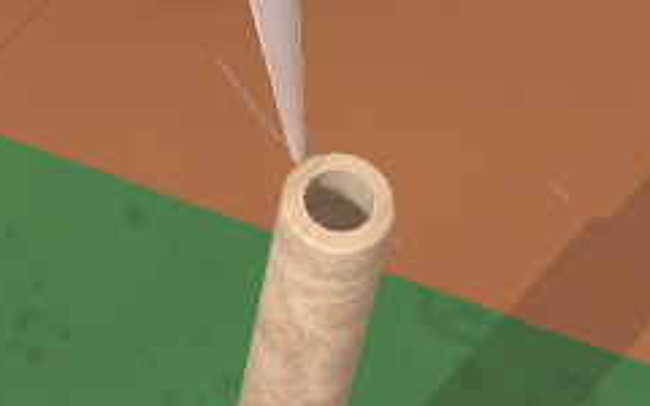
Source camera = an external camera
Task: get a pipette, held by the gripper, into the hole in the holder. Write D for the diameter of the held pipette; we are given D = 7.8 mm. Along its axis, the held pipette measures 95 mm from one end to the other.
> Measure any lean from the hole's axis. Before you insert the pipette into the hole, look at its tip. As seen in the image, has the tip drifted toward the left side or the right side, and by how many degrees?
The right side, 11 degrees
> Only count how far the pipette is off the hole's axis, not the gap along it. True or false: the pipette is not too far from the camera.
True
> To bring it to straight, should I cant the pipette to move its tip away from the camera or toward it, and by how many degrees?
Tip away from the camera, 2°
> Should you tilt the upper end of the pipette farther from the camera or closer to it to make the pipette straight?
closer
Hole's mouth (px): (339, 200)
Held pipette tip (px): (298, 157)
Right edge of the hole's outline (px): (373, 208)
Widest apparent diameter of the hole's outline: 71 px
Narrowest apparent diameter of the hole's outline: 61 px
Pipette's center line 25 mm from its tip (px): (280, 35)
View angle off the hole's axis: 30°
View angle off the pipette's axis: 34°
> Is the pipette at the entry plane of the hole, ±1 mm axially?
No
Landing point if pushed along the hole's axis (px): (276, 264)
